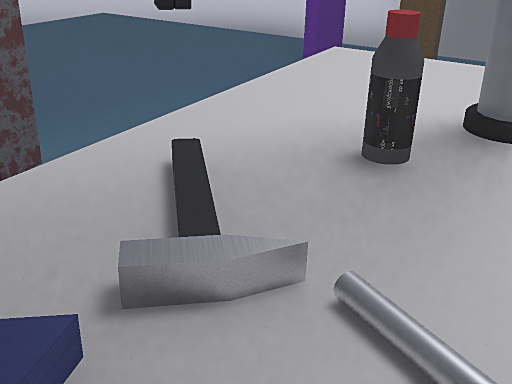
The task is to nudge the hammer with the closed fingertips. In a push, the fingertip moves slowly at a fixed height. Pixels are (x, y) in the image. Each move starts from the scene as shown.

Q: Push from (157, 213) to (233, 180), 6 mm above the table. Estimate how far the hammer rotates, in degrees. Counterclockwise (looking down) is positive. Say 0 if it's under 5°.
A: -25

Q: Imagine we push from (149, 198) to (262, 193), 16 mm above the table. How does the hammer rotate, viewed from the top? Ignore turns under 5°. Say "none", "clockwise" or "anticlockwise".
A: clockwise

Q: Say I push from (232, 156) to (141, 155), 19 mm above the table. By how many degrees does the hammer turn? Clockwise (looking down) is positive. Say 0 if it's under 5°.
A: -20

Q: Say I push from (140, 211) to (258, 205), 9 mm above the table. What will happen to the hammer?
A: It slides, and turns clockwise by about 40° (seen from above).
